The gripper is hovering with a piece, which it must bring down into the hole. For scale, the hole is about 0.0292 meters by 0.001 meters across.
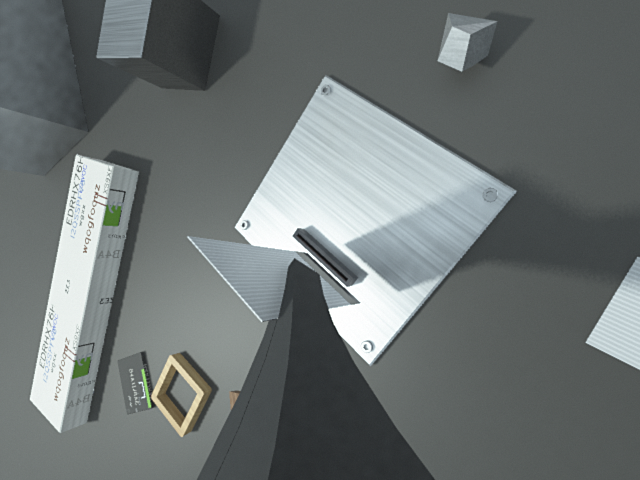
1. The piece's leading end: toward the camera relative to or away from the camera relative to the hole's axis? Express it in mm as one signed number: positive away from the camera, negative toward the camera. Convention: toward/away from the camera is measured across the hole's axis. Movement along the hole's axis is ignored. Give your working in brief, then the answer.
Leading end at x=332, y=277, hole at x=320, y=256
Gap along the axis ≈ 6.6 mm
Pushed straight in, it lands at x=340, y=275
Its miss has a component of 18.1 px toward the camera
Scale that way ≈ 2.23 px/mm
Offset = 18.1 / 2.23 = 8.1 mm
Final answer: -8.1
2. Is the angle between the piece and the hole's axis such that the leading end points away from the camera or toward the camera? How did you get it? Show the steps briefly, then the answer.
If it were straight, the piece would be seen about 28° from end-on
It's seen about 24° from end-on
Its back end leans 28 - 24 = 4° toward the camera, so its leading end points away from the camera
Final answer: away
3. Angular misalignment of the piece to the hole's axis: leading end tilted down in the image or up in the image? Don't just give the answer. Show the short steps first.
Leading end at x=332, y=277
50 mm back along its center line: x=249, y=276
If it were straight, that would be at x=240, y=289
The difference has a component of 12.5 px up in the image
At about 4.07 px/mm, that's 12.5 / 4.07 = 3.1 mm
Its back end leans asin(3.1 / 50) = 4° that way, so its leading end points down in the image
Final answer: down
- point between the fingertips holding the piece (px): x=300, y=273
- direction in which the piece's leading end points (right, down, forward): [0.43, 0.10, 0.90]
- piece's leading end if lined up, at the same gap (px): x=312, y=256
